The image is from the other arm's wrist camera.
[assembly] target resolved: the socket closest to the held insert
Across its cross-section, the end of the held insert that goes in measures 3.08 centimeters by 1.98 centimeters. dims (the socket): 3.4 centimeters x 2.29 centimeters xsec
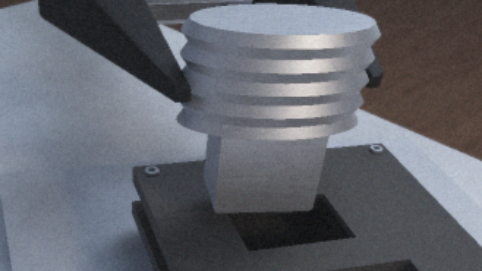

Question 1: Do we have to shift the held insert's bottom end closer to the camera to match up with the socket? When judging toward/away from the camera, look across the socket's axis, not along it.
Yes
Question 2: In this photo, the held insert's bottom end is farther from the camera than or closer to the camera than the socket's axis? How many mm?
Farther, 2 mm
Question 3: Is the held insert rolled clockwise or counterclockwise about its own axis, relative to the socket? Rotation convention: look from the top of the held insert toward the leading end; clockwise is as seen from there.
Clockwise
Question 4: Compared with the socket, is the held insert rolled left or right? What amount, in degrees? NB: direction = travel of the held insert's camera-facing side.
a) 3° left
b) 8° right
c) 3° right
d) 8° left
d
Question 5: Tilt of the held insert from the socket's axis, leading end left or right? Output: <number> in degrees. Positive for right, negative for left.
0
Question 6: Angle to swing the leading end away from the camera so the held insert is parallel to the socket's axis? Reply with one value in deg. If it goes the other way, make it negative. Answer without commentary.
1
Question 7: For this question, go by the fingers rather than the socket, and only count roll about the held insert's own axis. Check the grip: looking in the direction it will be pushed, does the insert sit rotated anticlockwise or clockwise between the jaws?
It sits rotated clockwise between the jaws.
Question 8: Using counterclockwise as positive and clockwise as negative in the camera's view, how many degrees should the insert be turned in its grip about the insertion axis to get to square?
+8°
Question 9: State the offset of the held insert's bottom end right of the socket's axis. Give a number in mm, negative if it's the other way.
-11
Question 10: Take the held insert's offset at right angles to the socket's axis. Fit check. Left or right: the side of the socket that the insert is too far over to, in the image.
Left
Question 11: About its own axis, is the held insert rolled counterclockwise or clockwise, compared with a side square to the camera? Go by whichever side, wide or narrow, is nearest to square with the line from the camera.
Counterclockwise
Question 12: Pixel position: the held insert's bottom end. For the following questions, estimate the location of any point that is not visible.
(256, 195)
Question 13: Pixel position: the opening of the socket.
(287, 220)
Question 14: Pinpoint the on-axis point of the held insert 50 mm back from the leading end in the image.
(282, 29)
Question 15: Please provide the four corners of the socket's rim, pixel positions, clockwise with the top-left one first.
(226, 206), (321, 195), (352, 235), (250, 249)
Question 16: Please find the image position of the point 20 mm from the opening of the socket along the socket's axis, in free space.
(299, 164)
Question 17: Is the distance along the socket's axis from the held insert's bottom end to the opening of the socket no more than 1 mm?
No
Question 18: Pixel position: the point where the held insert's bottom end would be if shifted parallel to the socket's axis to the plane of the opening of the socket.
(253, 211)
